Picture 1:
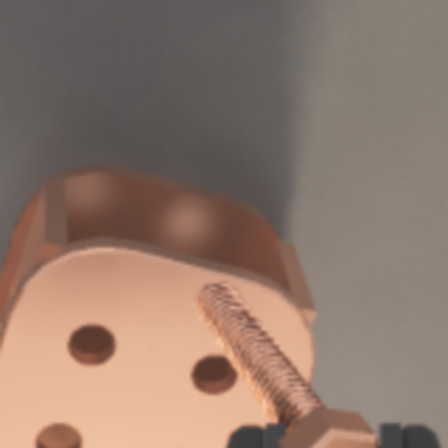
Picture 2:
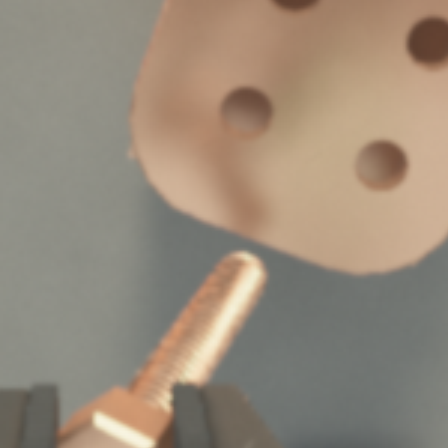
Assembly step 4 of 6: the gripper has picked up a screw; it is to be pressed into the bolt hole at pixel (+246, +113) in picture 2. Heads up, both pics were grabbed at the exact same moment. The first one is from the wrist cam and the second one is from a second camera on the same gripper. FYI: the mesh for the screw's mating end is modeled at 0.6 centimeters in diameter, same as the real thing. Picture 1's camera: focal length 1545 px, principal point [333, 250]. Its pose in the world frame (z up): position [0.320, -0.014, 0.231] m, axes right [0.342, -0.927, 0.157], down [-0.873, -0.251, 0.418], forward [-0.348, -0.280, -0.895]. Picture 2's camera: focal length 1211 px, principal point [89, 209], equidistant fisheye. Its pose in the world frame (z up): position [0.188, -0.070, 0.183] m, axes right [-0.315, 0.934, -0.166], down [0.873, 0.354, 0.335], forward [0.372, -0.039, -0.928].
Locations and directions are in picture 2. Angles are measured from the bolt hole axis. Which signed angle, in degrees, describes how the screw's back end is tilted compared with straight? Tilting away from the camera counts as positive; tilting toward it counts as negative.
+2.1°

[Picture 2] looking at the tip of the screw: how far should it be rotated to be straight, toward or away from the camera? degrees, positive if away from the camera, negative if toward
+2.1°

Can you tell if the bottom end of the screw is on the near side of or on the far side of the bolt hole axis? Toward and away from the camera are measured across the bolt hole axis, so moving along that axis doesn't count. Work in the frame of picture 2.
far side

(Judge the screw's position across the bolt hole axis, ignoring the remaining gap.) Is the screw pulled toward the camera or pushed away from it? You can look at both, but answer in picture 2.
pushed

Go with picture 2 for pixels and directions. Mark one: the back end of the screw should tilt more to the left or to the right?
right

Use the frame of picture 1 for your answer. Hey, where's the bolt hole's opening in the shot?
[214, 374]

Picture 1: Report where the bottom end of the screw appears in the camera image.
[215, 300]

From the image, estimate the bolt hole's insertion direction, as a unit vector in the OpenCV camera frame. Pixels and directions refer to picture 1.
[-0.16, -0.42, 0.89]

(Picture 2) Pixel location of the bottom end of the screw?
[242, 276]

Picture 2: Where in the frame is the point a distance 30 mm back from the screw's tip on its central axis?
[158, 397]

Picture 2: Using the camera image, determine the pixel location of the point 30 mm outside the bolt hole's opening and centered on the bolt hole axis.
[232, 195]

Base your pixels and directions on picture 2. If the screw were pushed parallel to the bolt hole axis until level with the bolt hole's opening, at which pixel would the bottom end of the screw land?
[246, 244]

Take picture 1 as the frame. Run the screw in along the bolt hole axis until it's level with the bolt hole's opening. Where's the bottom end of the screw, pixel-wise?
[208, 266]
